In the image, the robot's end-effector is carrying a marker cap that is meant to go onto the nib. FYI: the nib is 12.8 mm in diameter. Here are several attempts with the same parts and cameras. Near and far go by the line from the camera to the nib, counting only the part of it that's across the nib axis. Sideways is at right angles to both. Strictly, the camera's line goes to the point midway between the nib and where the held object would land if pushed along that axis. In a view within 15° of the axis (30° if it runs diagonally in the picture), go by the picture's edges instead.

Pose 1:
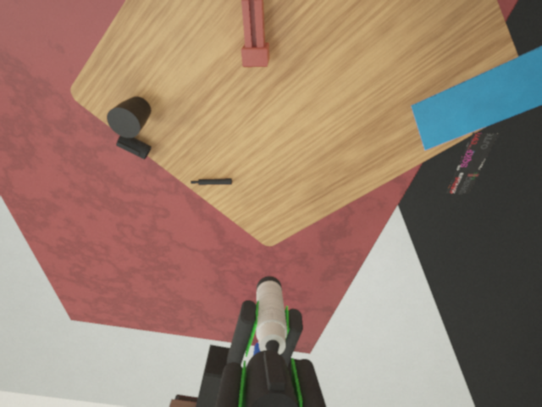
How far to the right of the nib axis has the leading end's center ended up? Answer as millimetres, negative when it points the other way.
-2.9
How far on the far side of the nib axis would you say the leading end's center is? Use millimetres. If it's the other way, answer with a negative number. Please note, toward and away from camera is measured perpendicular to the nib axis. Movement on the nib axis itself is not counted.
-0.1
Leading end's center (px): [266, 371]
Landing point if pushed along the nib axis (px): [266, 354]
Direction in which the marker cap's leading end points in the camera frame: [-0.10, 0.09, 0.99]

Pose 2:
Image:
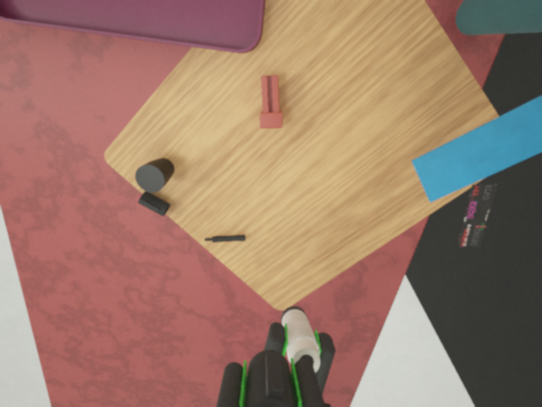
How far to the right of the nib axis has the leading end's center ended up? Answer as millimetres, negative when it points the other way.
-15.5
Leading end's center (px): [268, 370]
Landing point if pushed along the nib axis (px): [268, 370]
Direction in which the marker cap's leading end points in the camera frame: [-0.05, 0.03, 1.00]

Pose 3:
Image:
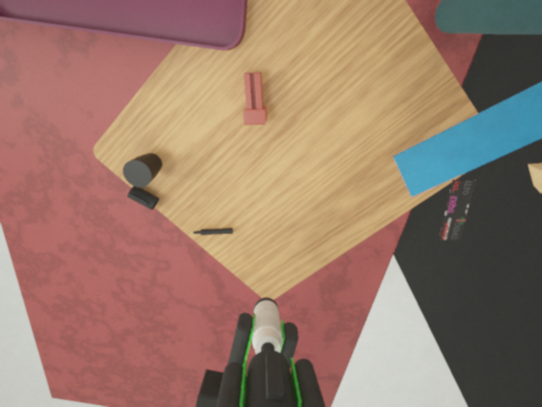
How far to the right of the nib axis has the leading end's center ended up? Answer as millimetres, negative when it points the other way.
0.0
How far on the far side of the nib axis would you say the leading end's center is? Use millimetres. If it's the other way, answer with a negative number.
0.0
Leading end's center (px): [268, 370]
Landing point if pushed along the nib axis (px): [268, 355]
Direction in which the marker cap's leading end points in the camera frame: [-0.05, 0.00, 1.00]

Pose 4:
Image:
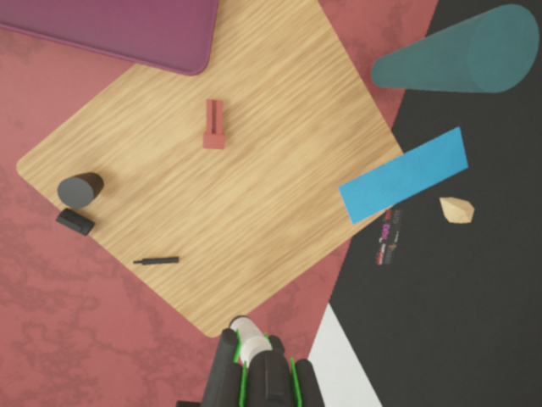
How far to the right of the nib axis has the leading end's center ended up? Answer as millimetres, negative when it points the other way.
0.0
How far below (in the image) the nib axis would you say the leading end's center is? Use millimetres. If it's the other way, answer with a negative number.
-0.3
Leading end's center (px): [268, 370]
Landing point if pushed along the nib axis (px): [264, 363]
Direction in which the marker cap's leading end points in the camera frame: [-0.05, 0.00, 1.00]

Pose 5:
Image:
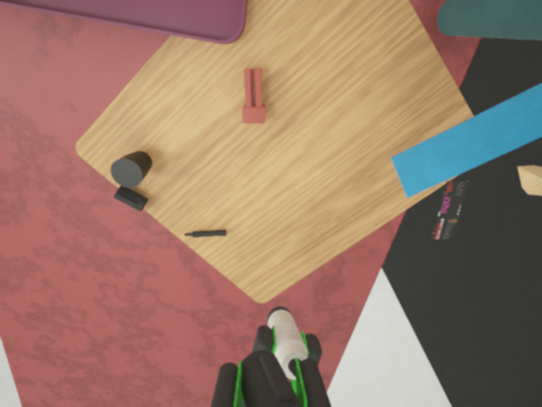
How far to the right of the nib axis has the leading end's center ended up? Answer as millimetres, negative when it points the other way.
-14.7
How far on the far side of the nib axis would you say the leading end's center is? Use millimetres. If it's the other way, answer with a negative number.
-6.3
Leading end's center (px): [259, 370]
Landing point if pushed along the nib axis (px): [258, 368]
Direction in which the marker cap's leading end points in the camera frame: [-0.28, -0.02, 0.96]

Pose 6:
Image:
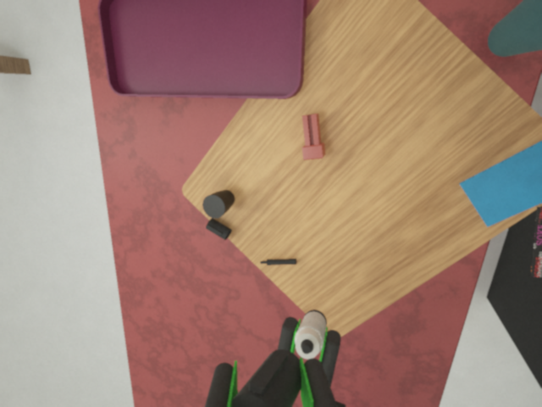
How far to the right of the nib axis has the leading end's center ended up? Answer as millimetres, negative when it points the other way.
-5.1
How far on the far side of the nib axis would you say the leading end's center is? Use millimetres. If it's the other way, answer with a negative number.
3.1
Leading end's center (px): [284, 370]
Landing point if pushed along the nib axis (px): [293, 351]
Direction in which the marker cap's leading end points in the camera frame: [0.36, 0.04, 0.93]
